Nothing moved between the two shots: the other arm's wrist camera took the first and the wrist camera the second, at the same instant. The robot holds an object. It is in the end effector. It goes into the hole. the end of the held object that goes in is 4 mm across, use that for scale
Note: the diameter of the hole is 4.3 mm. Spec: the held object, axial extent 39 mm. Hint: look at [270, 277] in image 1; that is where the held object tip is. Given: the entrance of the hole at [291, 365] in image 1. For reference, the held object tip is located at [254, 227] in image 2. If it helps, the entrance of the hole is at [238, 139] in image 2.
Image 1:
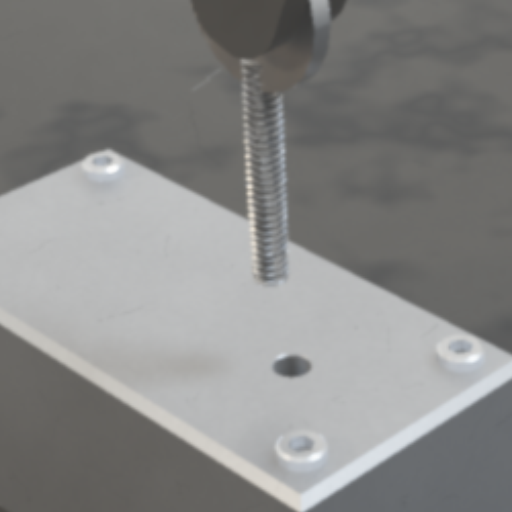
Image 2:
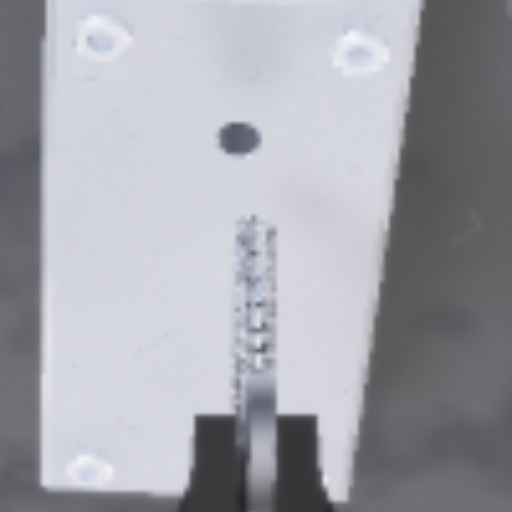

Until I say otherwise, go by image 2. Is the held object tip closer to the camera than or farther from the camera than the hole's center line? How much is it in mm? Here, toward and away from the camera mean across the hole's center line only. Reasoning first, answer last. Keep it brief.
Image 2: tip at [254, 227], hole at [238, 139]
Image 1: tip at [270, 277], hole at [291, 365]
Let g be the gap along the axis, d the offset away from image 2's camera, and s the offset to the right in image 2
s ≈ 1.6 mm
In image 2 it looks 8.3 mm out along the axis: 0.65 g + 0.76 d = 8.3
In image 1 it looks -1.9 mm across the axis (right is positive): -0.72 d - 0.69 s = -1.9
Solving: g = 11.5 mm, d = 1.1 mm
=> farther, 1.1 mm
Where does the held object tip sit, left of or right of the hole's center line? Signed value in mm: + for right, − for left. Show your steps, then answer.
Tip at [254, 227], hole at [238, 139]
Gap along the axis ≈ 11.6 mm
Pushed straight in, it lands at [254, 148]
Its miss has a component of 15.9 px right
Scale that way ≈ 10.16 px/mm
Offset = 15.9 / 10.16 = 1.6 mm
=> 1.6
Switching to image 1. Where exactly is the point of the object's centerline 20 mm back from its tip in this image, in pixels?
[262, 103]
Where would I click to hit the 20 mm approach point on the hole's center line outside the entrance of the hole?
[285, 204]
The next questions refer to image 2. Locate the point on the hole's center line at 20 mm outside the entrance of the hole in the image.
[237, 281]
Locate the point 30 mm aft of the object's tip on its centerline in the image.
[254, 470]
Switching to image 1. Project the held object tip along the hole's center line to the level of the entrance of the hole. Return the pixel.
[275, 368]
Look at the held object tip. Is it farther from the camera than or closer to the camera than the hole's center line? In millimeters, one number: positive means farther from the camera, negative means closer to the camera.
-0.4
